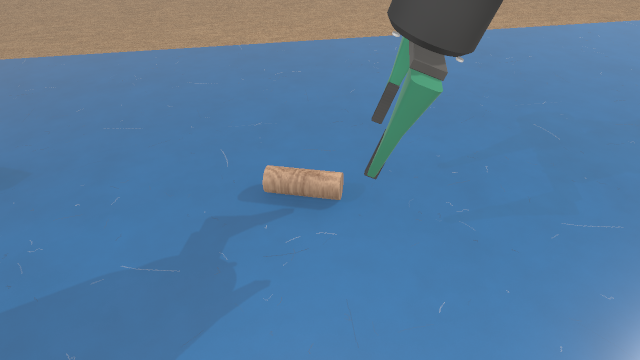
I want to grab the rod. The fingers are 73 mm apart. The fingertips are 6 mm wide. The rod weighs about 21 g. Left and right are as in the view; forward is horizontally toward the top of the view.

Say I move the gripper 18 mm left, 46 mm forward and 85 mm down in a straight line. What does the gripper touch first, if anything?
The table
